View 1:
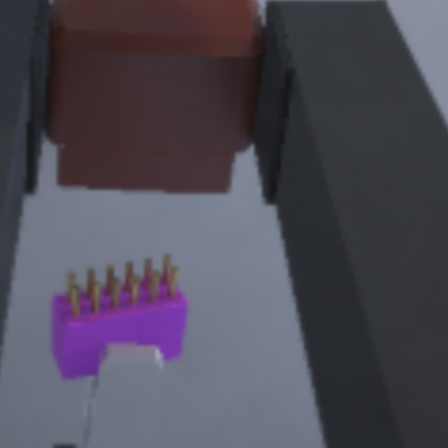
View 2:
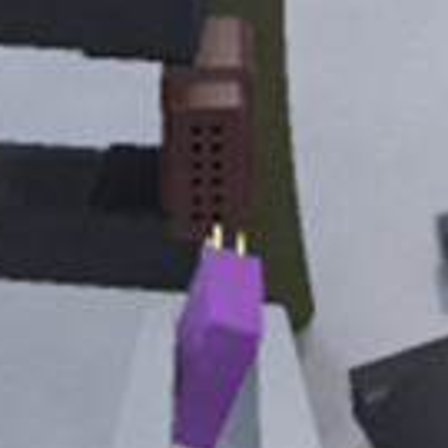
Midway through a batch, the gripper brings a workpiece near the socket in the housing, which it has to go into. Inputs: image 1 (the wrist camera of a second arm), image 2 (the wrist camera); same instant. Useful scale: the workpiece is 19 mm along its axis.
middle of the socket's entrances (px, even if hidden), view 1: (143, 167)
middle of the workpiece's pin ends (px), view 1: (123, 271)
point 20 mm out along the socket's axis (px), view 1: (132, 273)
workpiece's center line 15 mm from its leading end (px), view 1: (116, 338)
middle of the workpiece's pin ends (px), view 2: (210, 278)
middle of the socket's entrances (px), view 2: (206, 175)
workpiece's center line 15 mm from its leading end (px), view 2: (209, 362)
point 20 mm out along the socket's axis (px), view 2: (205, 267)
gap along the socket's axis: 20 mm
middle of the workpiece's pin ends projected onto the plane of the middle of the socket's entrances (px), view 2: (210, 182)
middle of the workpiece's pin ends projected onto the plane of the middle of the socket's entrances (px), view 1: (133, 164)

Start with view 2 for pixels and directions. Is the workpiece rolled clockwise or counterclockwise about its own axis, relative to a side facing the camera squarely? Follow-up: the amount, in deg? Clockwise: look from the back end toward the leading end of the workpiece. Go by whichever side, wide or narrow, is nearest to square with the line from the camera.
clockwise, 18.6°

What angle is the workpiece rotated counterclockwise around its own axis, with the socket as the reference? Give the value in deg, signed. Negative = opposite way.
-18.9

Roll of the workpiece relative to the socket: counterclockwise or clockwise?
clockwise

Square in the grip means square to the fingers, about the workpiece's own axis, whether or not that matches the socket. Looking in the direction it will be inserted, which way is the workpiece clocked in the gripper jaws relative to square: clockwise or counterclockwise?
Clockwise

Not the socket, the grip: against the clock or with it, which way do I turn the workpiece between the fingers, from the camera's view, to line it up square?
against

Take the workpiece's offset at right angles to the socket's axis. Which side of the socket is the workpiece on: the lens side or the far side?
the far side

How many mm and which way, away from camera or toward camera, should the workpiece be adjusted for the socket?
1 mm toward the camera.
